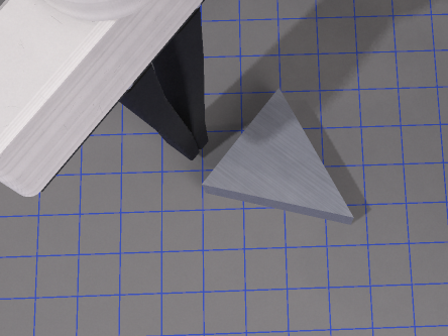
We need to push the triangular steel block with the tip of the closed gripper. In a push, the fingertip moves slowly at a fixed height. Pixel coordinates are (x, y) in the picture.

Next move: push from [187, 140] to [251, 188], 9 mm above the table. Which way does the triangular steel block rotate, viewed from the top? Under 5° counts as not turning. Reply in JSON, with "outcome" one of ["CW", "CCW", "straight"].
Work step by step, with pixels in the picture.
In the picture, it goes mostly right.
The center of mass is at [278, 167].
The push's line passes below the center of mass.
Pushing right, below the center of mass, turns it counterclockwise.
Answer: {"outcome": "CCW"}
